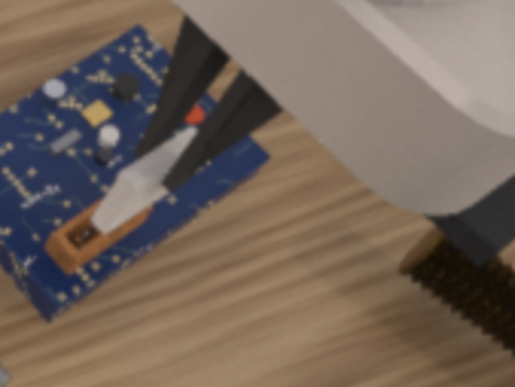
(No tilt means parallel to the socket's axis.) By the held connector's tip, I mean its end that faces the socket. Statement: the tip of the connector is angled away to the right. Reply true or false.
false
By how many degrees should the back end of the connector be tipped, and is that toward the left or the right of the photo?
5°, toward the left.
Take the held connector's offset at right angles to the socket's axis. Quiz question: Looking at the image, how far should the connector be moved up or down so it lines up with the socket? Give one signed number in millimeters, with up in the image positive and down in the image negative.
+2 mm
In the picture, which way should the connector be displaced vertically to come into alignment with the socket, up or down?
Up
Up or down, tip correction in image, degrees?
Up 5°
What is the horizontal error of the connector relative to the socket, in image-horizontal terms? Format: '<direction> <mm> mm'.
right 4 mm
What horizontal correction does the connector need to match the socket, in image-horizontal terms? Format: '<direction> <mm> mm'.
left 4 mm
